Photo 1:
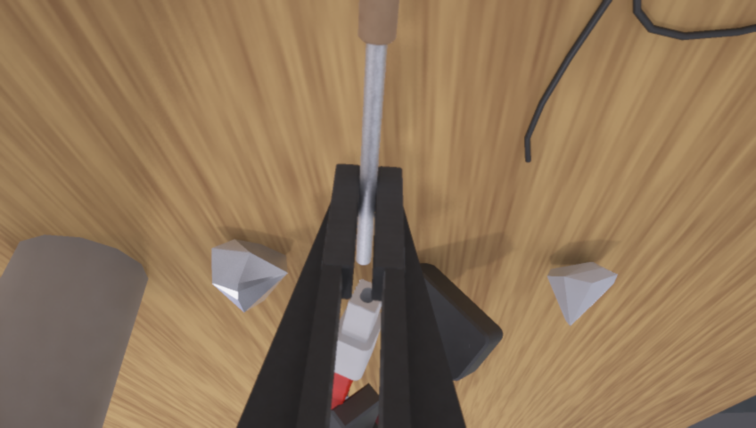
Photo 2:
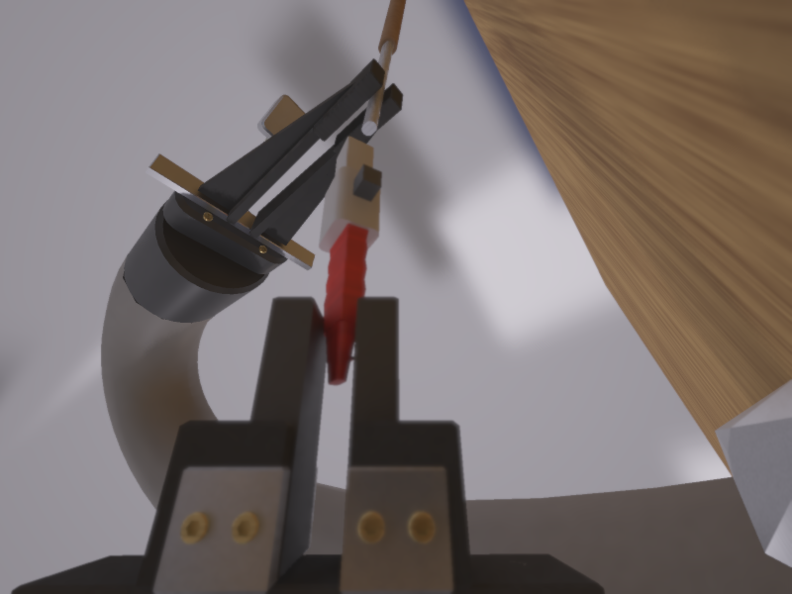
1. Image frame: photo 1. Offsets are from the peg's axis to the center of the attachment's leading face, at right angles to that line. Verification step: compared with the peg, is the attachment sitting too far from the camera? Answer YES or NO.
NO
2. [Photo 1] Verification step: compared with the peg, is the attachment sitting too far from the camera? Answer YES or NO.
NO
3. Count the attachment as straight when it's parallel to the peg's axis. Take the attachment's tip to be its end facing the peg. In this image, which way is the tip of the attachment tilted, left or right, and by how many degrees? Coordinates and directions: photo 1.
Right, 7.4 degrees
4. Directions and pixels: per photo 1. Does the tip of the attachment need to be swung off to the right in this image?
No.
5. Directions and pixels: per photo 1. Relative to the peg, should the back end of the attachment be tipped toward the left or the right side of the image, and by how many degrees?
Toward the right side, 7.4 degrees
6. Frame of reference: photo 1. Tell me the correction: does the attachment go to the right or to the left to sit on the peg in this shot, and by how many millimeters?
To the left, 2.1 millimeters
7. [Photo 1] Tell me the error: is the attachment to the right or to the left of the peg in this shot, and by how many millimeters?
To the right, 2.1 millimeters
